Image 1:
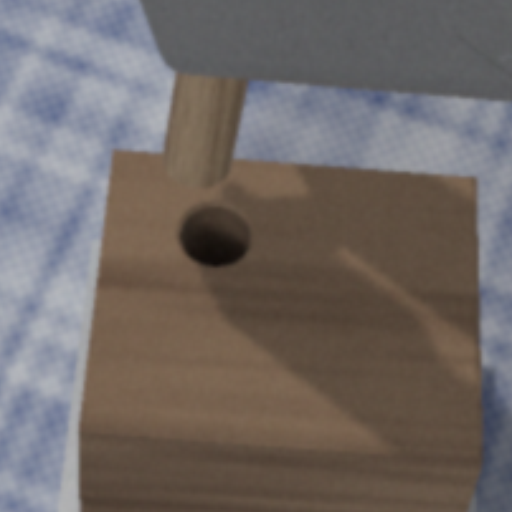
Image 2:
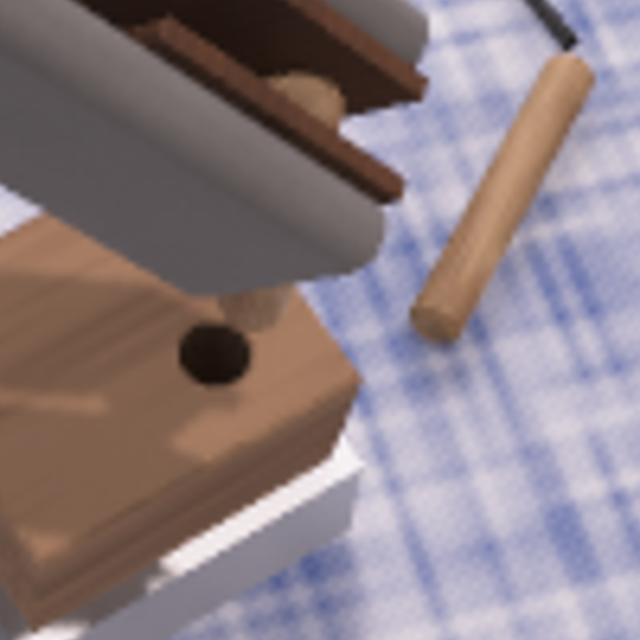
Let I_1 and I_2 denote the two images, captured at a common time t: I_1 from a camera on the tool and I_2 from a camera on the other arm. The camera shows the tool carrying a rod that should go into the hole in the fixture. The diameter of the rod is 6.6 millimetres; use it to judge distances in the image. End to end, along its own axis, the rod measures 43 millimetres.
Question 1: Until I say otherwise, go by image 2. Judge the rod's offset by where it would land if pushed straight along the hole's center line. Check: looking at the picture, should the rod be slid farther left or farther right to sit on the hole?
Farther left
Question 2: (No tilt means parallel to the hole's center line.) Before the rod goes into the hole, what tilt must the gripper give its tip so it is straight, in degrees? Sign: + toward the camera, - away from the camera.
+5°
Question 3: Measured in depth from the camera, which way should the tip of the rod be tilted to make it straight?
Toward the camera
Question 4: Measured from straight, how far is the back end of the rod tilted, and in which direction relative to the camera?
5°, toward the camera
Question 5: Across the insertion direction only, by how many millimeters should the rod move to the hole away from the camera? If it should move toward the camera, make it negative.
-1.2 mm
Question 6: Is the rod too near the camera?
No
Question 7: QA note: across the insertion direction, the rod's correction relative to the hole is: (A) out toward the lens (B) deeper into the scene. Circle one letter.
A
